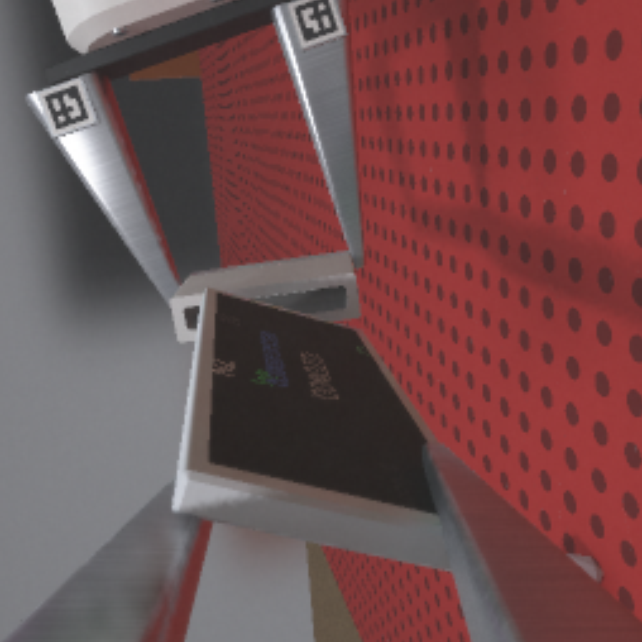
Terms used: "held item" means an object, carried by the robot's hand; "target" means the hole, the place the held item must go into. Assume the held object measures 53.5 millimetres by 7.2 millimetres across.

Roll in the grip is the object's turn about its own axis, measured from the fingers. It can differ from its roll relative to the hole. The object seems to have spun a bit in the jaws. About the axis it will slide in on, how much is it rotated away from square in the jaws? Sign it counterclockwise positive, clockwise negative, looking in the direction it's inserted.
-18.1°
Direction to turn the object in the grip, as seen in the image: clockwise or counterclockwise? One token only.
counterclockwise
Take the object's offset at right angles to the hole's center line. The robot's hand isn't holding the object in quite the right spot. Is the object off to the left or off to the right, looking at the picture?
It's off to the right.
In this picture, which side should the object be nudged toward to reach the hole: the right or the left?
It should be nudged toward the left.
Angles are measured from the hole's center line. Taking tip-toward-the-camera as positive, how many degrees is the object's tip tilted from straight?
-2.7 degrees
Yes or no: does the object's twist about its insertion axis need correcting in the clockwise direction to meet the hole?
No
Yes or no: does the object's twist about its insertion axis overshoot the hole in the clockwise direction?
Yes
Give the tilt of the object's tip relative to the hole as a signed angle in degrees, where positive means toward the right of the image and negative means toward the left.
-6.6°
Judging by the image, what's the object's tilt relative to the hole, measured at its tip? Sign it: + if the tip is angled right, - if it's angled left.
-6.6°
